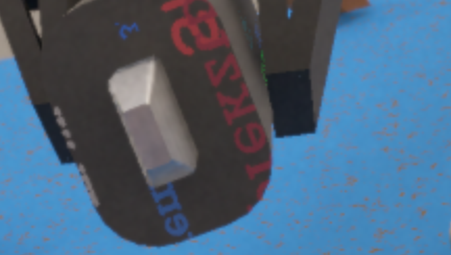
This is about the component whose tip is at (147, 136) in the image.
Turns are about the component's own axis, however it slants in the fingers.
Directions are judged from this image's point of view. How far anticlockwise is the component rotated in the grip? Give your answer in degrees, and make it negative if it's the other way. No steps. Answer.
+14
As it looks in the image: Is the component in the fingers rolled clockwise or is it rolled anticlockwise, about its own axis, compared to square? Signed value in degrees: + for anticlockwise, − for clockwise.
+14
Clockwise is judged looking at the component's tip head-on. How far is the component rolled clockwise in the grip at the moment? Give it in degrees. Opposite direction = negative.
-14
